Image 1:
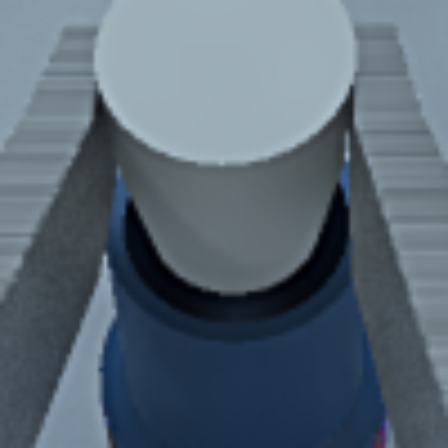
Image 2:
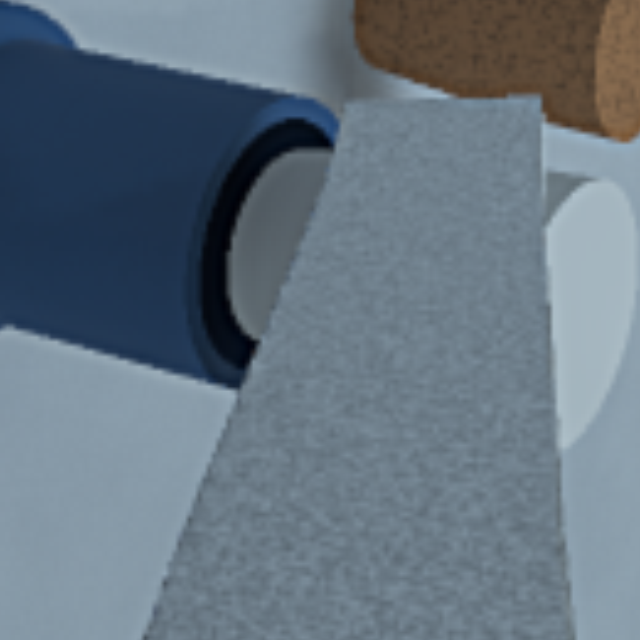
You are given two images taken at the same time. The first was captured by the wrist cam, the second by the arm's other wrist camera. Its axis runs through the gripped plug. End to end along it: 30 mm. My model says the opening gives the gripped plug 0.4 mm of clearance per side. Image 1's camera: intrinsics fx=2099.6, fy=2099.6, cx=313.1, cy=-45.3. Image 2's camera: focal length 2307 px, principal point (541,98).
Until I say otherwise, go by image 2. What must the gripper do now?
It's lined up and straight, so push it straight in.
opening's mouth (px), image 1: (236,221)
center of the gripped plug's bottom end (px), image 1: (235,216)
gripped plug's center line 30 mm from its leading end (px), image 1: (225,53)
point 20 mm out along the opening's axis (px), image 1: (230,117)
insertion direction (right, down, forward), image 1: [0.00, 0.60, 0.80]
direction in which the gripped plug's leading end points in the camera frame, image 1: [0.00, 0.60, 0.80]
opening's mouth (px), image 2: (275,244)
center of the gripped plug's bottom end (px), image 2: (284,245)
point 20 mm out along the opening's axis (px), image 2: (464,290)
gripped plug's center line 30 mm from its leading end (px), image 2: (575,316)
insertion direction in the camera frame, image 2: [-0.88, -0.18, 0.44]
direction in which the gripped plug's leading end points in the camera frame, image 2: [-0.88, -0.18, 0.44]
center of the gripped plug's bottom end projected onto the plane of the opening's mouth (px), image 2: (275,243)
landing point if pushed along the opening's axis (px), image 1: (235,221)
